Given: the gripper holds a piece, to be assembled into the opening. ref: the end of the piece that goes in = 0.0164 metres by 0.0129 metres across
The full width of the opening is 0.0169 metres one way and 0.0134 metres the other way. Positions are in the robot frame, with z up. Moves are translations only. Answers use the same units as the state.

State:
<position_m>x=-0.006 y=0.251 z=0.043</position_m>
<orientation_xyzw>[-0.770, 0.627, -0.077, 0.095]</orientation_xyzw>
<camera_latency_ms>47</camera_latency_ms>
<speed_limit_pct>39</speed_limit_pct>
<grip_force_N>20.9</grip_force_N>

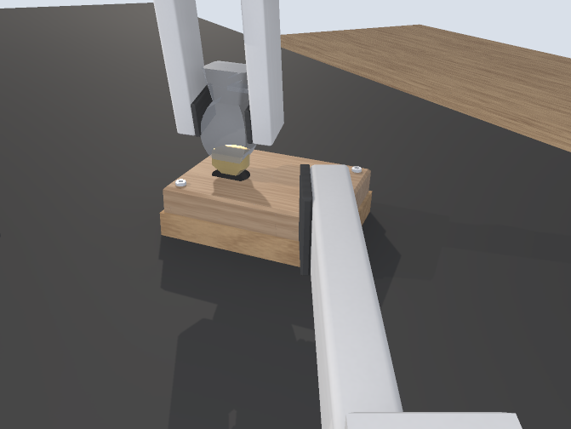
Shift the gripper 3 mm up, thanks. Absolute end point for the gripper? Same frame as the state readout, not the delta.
x=-0.006 y=0.251 z=0.046
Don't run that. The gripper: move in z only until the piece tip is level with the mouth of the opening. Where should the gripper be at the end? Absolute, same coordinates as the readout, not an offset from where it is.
x=-0.006 y=0.251 z=0.042
